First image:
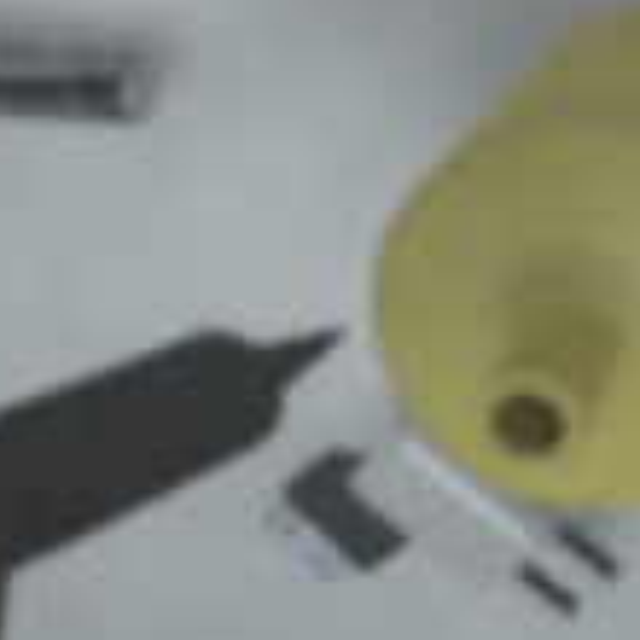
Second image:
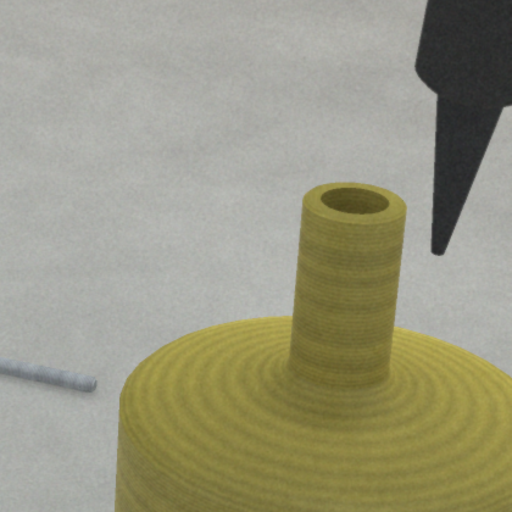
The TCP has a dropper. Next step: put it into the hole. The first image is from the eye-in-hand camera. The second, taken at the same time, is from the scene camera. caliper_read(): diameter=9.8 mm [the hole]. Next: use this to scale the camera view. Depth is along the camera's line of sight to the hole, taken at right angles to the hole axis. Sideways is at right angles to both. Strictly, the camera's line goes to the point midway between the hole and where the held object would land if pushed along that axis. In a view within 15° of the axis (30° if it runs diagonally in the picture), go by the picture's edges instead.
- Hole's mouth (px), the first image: (527, 425)
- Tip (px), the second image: (437, 251)
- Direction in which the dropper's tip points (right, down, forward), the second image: [-0.07, 0.83, 0.55]
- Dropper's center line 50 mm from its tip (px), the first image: (98, 448)
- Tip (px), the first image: (341, 332)
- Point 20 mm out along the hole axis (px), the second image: (368, 67)
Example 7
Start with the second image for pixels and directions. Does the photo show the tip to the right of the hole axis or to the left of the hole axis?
Right
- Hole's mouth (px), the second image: (354, 200)
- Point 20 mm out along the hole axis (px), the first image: (487, 497)
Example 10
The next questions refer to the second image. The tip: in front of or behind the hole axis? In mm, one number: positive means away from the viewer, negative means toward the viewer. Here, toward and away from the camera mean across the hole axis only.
-23.1
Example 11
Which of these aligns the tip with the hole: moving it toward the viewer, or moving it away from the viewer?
Away
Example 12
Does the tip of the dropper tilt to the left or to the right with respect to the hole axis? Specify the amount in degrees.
Left, 4 degrees
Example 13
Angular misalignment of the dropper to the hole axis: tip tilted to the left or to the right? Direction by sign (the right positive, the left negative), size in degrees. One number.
-4
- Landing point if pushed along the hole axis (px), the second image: (434, 276)
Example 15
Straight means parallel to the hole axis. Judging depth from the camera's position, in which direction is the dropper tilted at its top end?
Toward the camera's position
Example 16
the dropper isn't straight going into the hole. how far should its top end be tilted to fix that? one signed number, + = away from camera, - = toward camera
+10°
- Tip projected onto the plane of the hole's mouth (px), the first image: (350, 322)
